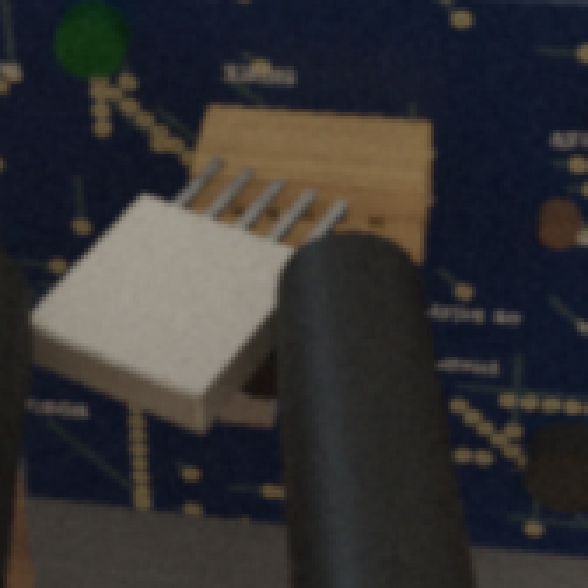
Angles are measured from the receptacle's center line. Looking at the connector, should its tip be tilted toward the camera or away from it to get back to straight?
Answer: away

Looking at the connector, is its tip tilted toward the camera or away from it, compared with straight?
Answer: toward

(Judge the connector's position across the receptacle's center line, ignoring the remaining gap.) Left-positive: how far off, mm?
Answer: 2 mm

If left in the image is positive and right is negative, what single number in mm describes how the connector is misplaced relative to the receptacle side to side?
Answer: +2 mm

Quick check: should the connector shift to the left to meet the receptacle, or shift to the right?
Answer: It should shift to the right.

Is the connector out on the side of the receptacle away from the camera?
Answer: No

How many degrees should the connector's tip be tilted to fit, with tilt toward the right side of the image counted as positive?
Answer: -21.2°

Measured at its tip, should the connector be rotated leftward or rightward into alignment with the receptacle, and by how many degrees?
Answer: Leftward, 21.2°

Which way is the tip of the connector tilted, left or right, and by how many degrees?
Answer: Right, 21.2 degrees
